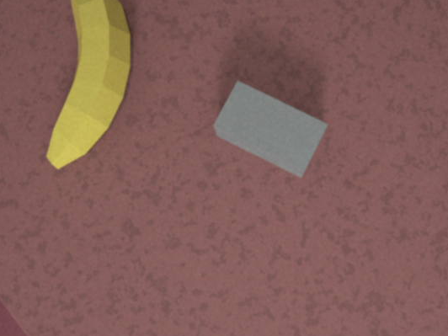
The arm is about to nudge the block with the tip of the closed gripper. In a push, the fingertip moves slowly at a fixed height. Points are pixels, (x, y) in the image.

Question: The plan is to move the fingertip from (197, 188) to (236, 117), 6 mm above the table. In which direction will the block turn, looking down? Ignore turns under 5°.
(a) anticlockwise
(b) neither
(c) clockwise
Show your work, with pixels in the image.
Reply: In the image, it goes mostly up.
The center of mass is at (270, 130).
The push's line passes left of the center of mass.
Pushing up, left of the center of mass, turns it clockwise.
Answer: c
